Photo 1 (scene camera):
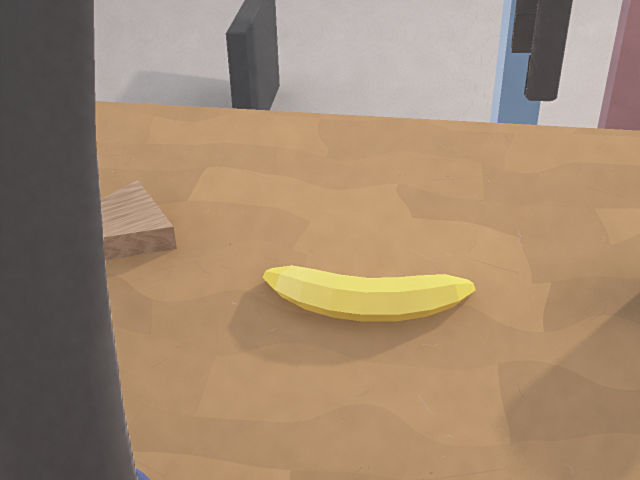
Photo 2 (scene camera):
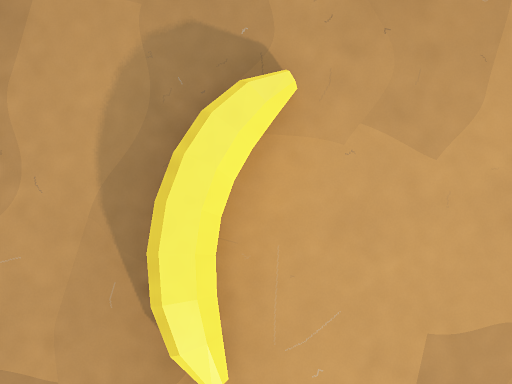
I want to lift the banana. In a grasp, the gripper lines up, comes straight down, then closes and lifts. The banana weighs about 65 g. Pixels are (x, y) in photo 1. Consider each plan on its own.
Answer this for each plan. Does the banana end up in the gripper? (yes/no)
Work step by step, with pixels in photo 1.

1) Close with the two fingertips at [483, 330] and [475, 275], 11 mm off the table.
Way in: clear.
The fingers overlap it by 4 mm from their tips.
They meet a corner or a slope.
That's too steep for friction to hold.
Answer: no

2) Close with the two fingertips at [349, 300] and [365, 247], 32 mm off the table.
Way in: clear.
Between the pads: nothing. They close 6 mm short of it.
Answer: no

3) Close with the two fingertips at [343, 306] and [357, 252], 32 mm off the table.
Way in: clear.
Between the pads: nothing. They close 6 mm short of it.
Answer: no
